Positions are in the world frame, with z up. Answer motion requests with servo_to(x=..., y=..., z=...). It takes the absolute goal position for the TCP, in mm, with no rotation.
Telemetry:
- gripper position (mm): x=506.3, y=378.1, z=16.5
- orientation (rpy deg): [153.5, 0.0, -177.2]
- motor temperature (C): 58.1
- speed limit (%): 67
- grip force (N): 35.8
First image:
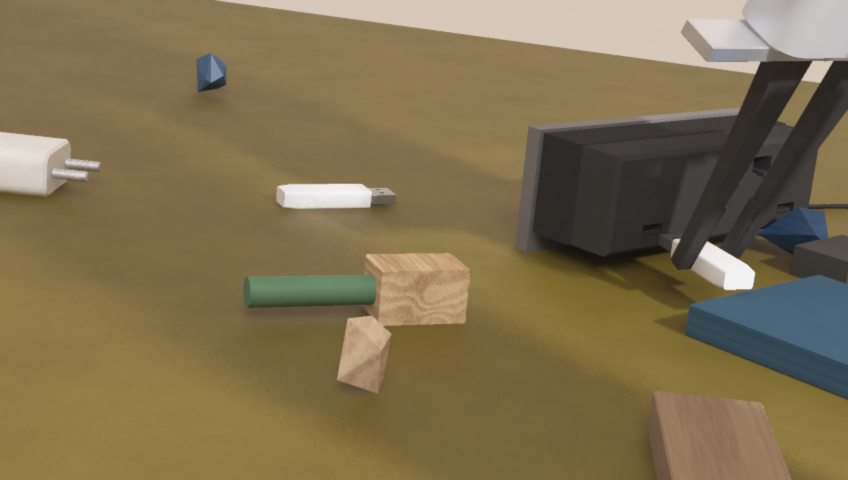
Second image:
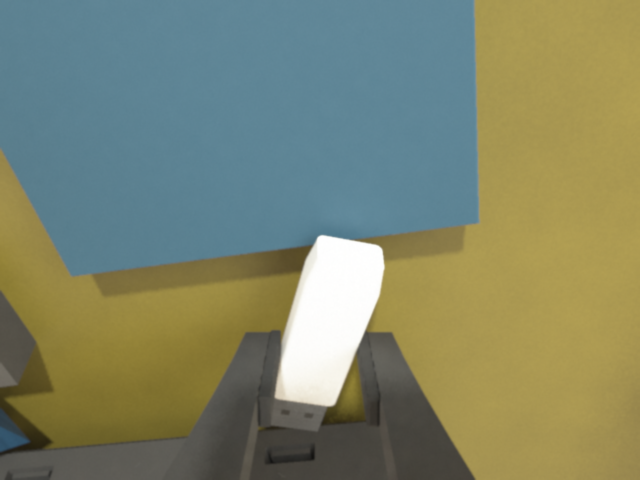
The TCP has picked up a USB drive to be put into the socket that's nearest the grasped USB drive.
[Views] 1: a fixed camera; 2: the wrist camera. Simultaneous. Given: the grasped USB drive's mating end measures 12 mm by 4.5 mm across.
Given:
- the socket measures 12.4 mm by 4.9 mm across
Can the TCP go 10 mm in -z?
servo_to(x=506.3, y=378.1, z=6.5)
